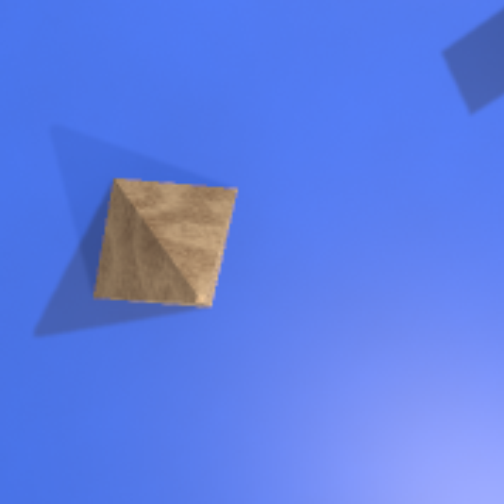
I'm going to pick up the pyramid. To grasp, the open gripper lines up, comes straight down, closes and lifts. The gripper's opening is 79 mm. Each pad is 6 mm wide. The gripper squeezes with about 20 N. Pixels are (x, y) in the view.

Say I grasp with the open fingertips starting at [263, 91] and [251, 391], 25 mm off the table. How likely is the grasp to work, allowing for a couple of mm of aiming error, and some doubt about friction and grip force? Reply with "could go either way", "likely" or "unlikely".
unlikely
